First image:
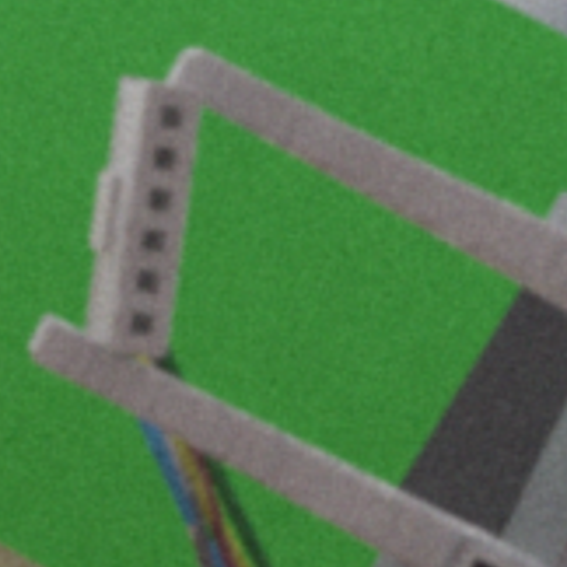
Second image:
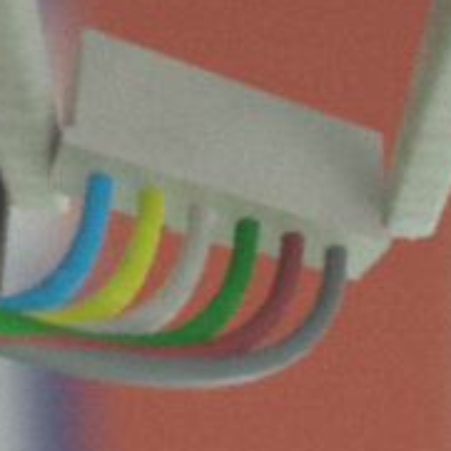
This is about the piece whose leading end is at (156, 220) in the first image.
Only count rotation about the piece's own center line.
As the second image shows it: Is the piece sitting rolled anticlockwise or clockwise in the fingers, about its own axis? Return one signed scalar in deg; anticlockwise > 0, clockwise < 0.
-19.7
